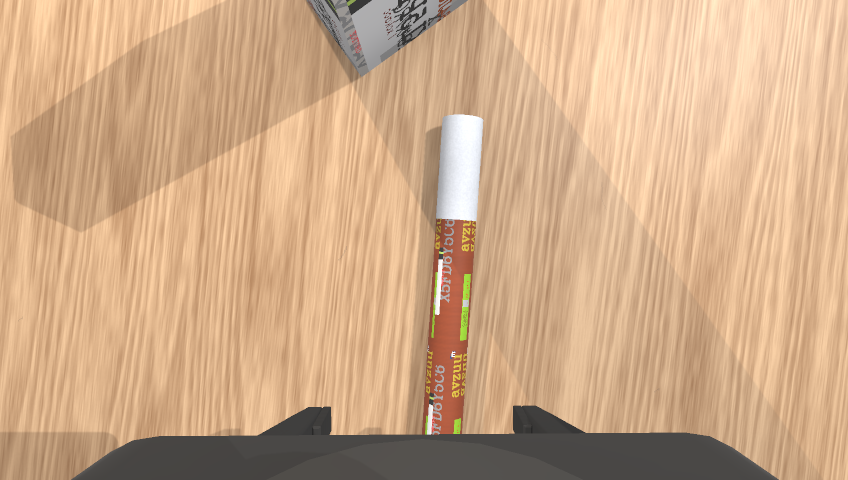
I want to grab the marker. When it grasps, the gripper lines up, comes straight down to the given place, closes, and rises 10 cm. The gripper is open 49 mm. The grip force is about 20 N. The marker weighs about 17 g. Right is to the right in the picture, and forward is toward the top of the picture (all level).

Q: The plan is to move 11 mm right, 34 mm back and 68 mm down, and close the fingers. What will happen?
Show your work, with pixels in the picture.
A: Open fingertips: (389, 440) and (510, 439)
Their height above the table: 5 mm
Way in: clear.
The fingers overlap it by 11 mm from their tips.
Width at the pads: 15 mm
Once gripped, the pads press on it head-on.
Weight: about 17 g
Center of mass: (451, 294), 59 mm horizontally from the middle of where it's gripped
The pads can hold that.
Answer: It's held firmly, and lifts cleanly.

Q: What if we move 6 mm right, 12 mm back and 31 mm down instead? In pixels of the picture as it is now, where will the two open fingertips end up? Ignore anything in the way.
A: (366, 419) and (513, 418)
